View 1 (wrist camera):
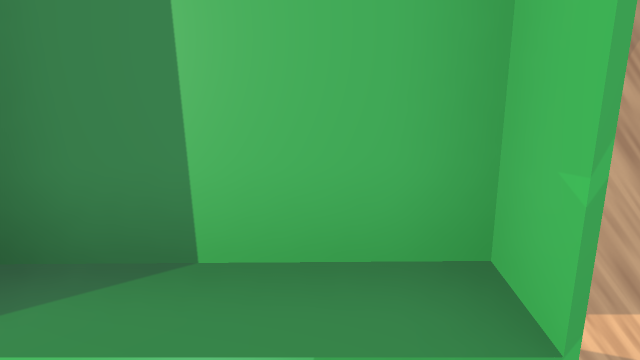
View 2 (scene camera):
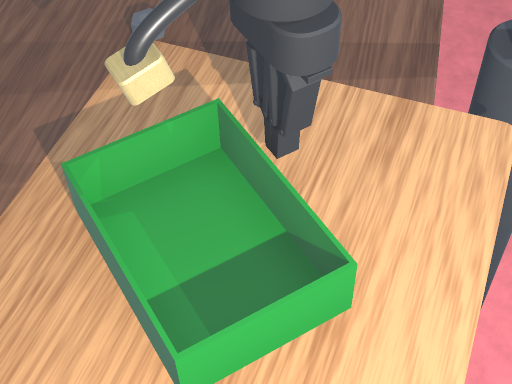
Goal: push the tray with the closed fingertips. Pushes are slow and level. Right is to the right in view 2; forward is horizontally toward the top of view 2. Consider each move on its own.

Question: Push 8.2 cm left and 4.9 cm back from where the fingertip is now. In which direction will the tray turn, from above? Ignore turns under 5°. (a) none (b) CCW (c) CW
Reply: b

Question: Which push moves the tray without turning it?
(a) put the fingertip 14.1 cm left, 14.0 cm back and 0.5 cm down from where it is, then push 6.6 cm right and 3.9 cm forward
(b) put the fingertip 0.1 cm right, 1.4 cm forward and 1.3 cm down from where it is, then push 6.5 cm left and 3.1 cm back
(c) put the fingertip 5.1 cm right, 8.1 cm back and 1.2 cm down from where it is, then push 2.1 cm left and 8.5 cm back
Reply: (a)

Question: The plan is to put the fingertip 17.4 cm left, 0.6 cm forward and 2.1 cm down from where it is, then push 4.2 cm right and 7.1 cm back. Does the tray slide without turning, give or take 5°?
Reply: No.
